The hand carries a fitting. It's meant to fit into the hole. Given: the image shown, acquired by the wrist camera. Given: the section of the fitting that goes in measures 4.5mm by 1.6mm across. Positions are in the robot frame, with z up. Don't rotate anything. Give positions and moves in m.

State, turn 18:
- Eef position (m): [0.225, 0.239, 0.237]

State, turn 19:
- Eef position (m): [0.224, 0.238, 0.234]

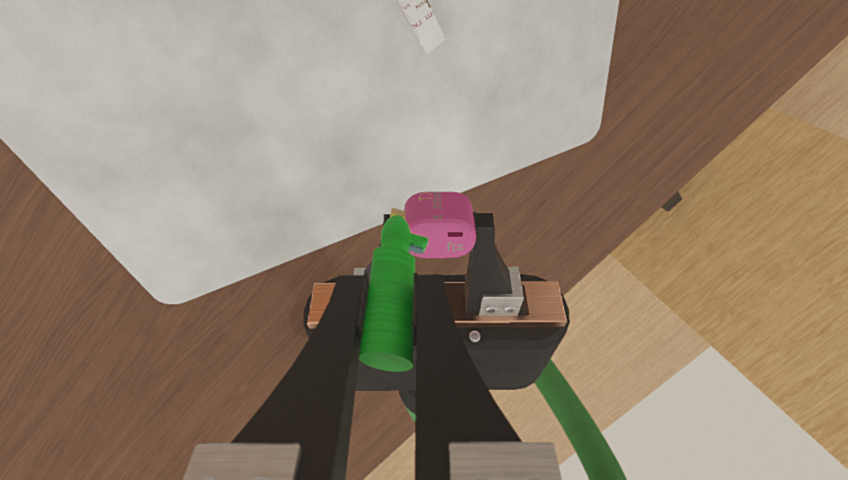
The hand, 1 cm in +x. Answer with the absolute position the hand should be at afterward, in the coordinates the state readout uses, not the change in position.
[0.234, 0.238, 0.234]
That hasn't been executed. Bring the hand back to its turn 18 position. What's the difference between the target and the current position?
[0.001, 0.001, 0.003]
